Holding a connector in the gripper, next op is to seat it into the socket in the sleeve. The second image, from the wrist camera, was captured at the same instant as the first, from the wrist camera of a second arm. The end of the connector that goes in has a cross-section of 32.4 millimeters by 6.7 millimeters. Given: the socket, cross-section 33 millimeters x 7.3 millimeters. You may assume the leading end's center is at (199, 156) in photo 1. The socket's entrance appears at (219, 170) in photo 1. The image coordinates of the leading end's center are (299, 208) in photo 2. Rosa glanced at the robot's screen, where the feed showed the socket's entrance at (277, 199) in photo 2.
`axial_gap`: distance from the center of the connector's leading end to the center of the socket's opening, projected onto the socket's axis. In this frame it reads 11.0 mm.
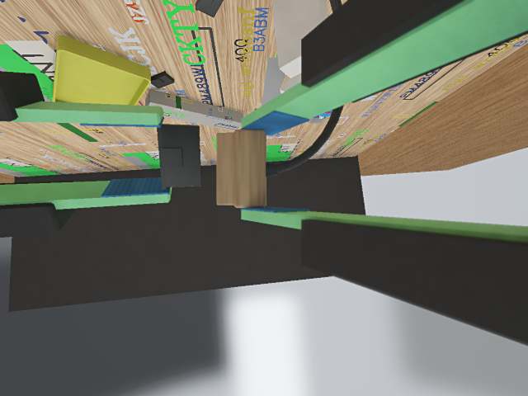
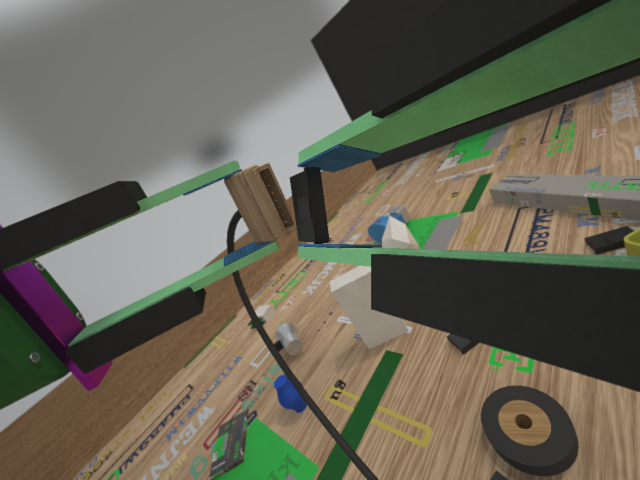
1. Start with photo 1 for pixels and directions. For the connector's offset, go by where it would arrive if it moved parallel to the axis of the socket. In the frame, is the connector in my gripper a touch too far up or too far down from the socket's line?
up

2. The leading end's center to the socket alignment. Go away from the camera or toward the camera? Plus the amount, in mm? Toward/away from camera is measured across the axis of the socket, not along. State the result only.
toward, 2.1 mm

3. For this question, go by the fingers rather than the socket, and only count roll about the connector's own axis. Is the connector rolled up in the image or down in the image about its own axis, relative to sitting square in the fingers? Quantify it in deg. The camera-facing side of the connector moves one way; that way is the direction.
up, 10°

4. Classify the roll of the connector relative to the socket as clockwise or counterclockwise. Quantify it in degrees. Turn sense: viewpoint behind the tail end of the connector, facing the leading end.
clockwise, 20°

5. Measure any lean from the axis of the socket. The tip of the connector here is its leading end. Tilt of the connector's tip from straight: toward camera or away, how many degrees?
Away, 24°

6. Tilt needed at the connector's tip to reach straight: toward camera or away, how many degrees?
Toward, 24°
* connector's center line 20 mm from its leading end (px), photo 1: (160, 156)
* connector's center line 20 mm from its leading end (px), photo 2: (317, 206)
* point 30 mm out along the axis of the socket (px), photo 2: (321, 186)
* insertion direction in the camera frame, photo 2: [-0.76, 0.11, 0.64]
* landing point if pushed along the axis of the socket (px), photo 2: (285, 212)
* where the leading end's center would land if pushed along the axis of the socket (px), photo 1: (219, 155)

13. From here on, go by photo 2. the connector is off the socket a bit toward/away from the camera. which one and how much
away, 2.6 mm

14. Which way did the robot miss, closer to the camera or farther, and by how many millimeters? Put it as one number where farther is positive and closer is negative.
+2.6 mm
